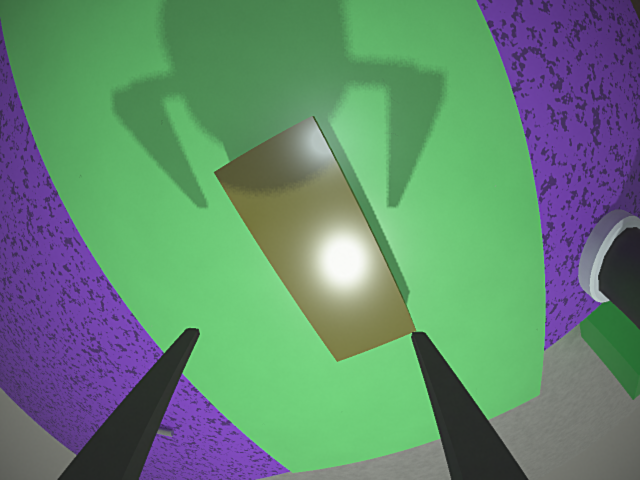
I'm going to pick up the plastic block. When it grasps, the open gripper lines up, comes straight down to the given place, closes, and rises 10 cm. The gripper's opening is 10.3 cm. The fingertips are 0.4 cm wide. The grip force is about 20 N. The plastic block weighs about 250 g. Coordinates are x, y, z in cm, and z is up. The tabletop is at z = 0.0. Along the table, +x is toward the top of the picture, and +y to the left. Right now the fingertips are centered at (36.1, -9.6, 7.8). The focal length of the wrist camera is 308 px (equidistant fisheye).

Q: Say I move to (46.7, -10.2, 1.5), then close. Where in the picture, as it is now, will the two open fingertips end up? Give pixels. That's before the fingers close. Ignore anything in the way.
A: (226, 101) and (410, 100)

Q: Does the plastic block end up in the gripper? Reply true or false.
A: false

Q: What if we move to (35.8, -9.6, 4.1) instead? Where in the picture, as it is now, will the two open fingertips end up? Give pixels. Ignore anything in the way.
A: (220, 295) and (396, 297)

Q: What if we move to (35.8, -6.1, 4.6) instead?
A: (166, 296) and (335, 302)

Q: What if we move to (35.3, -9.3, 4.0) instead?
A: (218, 300) and (390, 302)

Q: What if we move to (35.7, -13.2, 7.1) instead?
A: (271, 332) and (469, 327)
